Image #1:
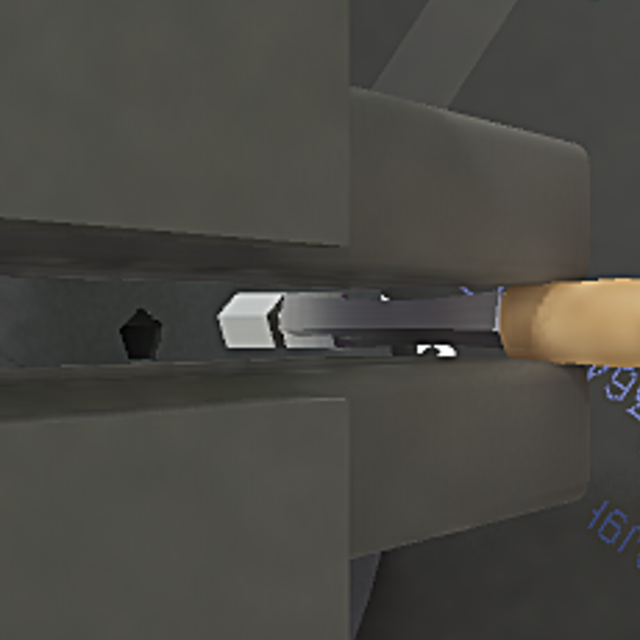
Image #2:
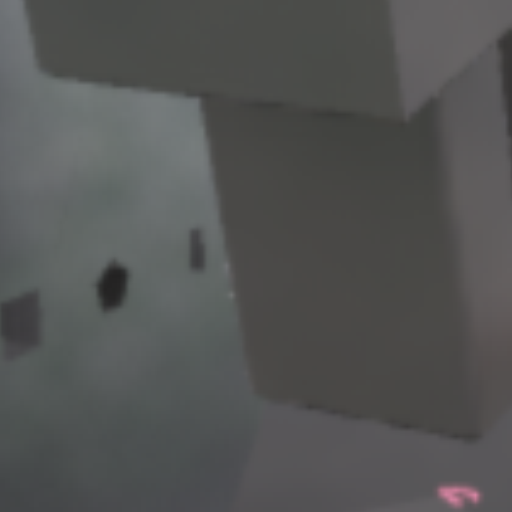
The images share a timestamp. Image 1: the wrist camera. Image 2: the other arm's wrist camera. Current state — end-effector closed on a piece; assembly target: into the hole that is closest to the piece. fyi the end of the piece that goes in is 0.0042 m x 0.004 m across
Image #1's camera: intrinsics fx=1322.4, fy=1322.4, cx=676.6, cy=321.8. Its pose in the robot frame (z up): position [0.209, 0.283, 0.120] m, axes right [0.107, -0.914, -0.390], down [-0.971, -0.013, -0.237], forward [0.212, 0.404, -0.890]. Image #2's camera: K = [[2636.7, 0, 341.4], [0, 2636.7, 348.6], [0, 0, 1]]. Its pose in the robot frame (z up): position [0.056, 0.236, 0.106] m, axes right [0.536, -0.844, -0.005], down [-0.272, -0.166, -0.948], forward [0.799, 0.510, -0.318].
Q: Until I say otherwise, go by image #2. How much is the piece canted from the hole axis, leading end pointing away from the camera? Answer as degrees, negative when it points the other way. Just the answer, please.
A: 0.0
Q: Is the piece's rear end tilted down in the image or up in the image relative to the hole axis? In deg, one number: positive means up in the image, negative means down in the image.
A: 0.0
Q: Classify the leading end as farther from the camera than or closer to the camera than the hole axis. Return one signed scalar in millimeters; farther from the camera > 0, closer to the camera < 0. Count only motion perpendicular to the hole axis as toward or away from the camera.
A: -1
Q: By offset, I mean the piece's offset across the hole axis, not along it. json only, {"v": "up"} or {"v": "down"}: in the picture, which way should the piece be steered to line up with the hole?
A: {"v": "down"}
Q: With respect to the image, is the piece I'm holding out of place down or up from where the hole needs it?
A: up
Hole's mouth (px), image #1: x=142, y=337
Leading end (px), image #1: x=236, y=322
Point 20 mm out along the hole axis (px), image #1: x=338, y=338
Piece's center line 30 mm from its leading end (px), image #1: x=582, y=323
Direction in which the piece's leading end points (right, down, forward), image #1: [-0.92, 0.00, 0.40]
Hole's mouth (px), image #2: x=112, y=286
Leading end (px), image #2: x=240, y=270
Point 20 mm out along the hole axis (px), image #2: x=310, y=323
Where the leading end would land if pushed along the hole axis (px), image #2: x=114, y=247
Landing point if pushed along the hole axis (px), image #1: x=112, y=322
